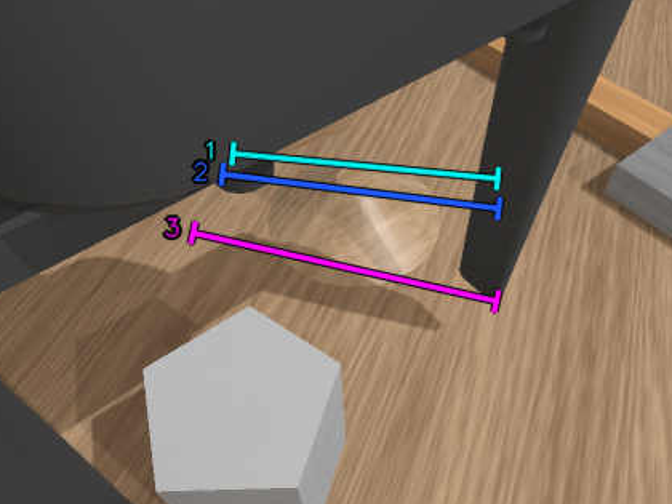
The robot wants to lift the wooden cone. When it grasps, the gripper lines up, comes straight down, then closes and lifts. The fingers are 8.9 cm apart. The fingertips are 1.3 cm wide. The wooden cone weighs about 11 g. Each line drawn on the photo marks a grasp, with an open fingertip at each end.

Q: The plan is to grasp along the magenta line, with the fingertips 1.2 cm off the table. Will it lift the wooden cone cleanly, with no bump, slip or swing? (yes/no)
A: no
